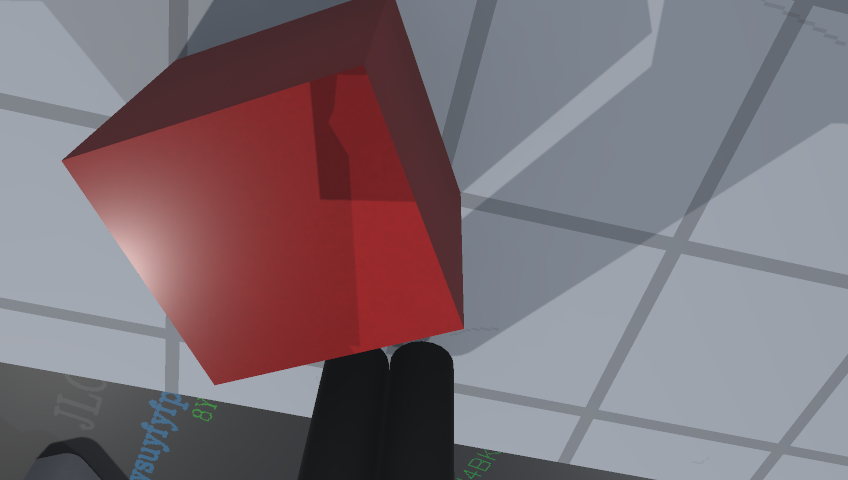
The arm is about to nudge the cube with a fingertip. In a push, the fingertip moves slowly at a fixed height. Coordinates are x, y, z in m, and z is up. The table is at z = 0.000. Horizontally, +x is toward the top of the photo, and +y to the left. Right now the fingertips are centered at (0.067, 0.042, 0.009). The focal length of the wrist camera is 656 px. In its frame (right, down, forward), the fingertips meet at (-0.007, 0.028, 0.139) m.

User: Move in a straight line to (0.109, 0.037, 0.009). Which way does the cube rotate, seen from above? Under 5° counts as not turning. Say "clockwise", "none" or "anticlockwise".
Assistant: anticlockwise
